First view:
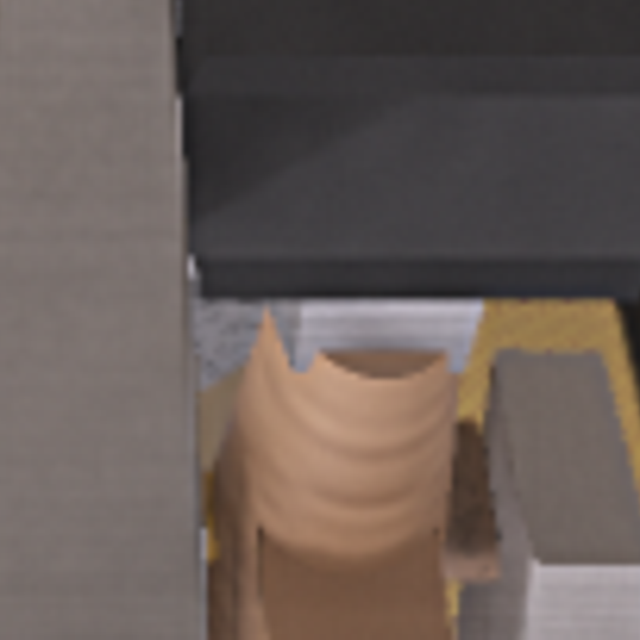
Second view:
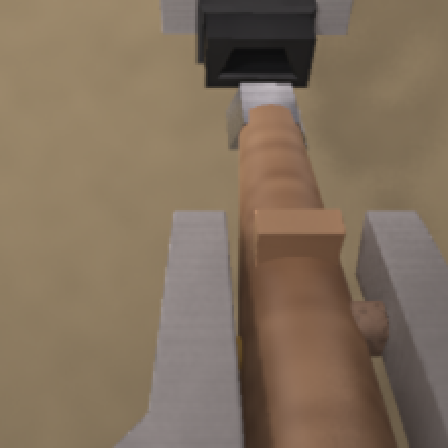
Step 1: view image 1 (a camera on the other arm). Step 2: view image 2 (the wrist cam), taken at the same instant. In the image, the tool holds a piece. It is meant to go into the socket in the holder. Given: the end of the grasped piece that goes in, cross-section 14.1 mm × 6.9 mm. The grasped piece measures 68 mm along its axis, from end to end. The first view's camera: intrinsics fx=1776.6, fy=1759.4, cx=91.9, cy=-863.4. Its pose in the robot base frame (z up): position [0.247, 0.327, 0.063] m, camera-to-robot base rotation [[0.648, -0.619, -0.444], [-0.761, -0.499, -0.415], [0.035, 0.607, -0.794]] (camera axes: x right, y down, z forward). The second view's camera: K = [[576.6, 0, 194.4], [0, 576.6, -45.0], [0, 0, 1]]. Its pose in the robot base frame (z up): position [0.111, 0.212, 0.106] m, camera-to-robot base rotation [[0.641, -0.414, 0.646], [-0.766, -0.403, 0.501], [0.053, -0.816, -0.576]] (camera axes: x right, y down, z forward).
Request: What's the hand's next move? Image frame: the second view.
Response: It's lined up and straight, so push it straight in.
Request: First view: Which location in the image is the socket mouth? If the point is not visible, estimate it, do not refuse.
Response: (398, 155)
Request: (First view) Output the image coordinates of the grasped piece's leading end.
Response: (385, 231)
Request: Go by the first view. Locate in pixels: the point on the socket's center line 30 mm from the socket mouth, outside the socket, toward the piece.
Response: (349, 388)
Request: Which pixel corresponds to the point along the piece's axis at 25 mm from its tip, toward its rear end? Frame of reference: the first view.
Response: (347, 411)
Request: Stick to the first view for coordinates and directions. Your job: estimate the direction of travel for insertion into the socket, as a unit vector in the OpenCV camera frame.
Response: [0.00, -0.81, -0.58]
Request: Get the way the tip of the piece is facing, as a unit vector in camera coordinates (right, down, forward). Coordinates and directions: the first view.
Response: [0.00, -0.81, -0.58]
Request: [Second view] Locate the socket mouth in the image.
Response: (258, 63)
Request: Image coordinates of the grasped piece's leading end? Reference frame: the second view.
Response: (264, 96)
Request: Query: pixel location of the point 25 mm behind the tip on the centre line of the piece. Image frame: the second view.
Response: (282, 221)
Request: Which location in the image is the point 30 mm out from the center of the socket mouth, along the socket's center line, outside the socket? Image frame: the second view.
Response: (278, 200)
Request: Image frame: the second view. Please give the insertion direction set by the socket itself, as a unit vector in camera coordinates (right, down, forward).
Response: [-0.01, -0.55, 0.84]
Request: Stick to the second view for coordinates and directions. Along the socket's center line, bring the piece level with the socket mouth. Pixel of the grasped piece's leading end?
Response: (259, 63)
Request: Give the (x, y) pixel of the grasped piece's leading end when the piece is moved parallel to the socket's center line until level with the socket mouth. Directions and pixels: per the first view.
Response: (401, 155)
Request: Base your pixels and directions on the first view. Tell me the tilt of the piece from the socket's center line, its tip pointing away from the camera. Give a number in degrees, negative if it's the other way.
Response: 0.0
